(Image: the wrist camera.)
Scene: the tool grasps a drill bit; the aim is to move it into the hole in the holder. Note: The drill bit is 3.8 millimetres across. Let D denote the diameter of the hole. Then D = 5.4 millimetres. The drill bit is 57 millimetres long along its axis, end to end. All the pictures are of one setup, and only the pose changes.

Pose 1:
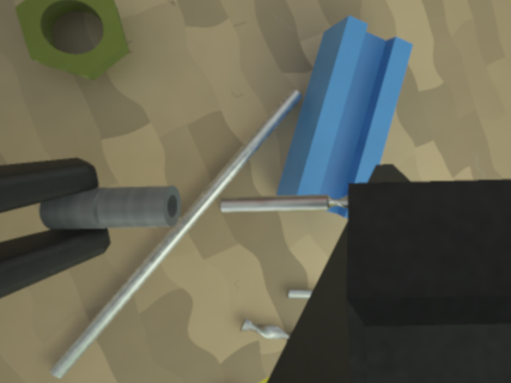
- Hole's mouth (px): (172, 206)
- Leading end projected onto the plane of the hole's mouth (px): (172, 206)
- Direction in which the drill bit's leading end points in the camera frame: [-1.00, 0.03, 0.02]
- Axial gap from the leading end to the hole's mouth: 11.7 mm

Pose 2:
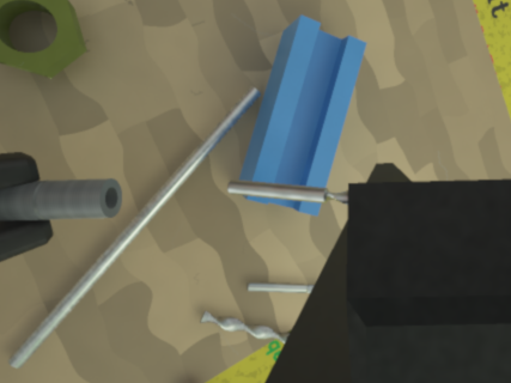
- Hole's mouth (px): (111, 198)
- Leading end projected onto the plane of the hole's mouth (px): (118, 189)
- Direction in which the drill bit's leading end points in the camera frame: [-0.98, -0.07, 0.20]
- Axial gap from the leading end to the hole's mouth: 28.4 mm

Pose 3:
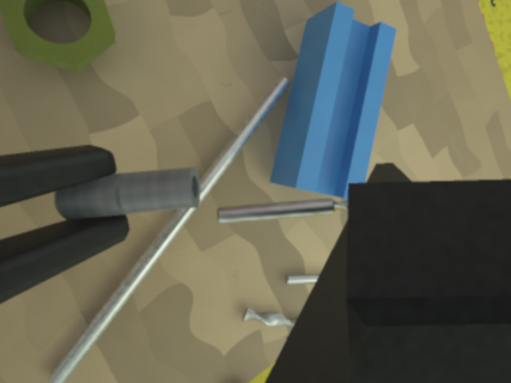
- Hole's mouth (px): (195, 187)
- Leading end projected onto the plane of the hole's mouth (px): (186, 218)
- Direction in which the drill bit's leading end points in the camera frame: [-0.98, 0.06, -0.20]
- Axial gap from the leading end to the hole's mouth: 6.6 mm

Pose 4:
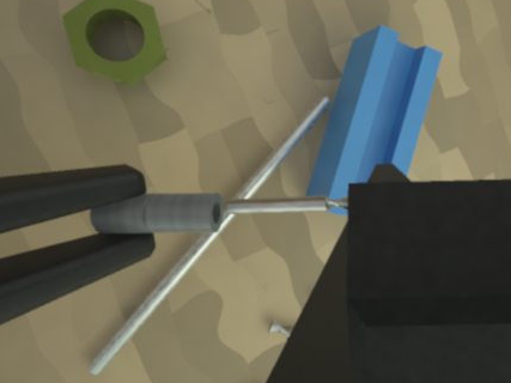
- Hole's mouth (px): (216, 212)
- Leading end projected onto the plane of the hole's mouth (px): (219, 206)
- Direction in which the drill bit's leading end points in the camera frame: [-0.99, 0.05, 0.15]
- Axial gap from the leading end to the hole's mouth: 2.3 mm

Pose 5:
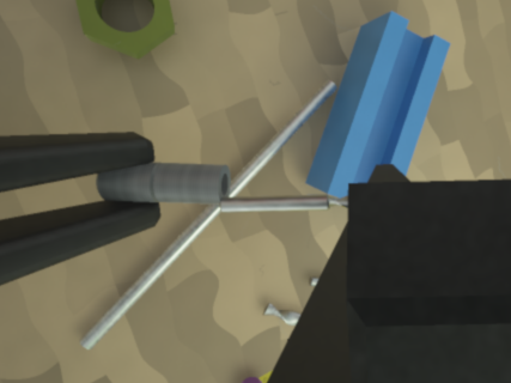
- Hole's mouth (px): (224, 184)
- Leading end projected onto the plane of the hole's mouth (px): (220, 204)
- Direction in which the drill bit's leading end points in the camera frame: [-1.00, 0.03, 0.02]
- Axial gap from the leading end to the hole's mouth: 0.2 mm

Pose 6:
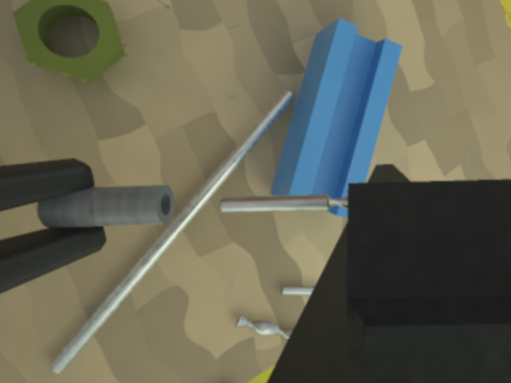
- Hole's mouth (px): (165, 204)
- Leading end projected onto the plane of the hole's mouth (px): (159, 206)
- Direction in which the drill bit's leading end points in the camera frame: [-1.00, 0.03, 0.02]
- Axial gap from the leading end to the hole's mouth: 14.9 mm

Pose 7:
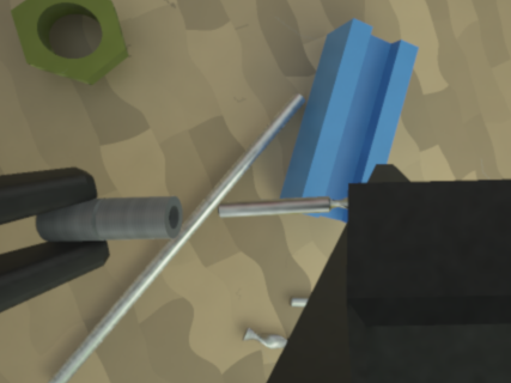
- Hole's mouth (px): (174, 217)
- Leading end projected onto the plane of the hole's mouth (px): (174, 211)
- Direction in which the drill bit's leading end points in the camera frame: [-1.00, 0.05, -0.06]
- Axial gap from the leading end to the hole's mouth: 10.3 mm

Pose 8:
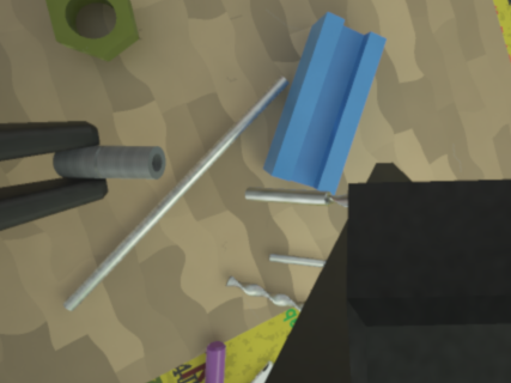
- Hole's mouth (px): (157, 162)
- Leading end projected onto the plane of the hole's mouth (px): (148, 191)
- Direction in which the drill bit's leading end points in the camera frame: [-0.90, -0.01, 0.44]
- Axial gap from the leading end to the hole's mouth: 28.8 mm
